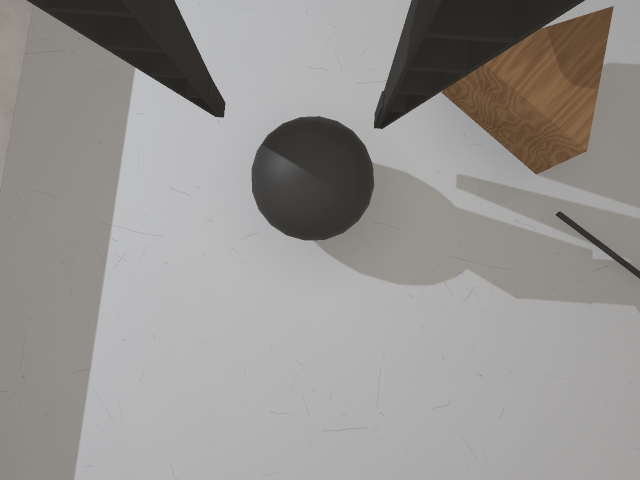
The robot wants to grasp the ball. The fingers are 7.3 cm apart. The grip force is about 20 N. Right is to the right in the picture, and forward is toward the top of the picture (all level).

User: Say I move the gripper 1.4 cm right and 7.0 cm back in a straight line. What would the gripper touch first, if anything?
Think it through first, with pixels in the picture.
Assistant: Path of the gripper's tip: (299, 115) to (327, 258)
Height above the table: 4.0 cm to 4.1 cm
Nothing is in the way.
Answer: Nothing
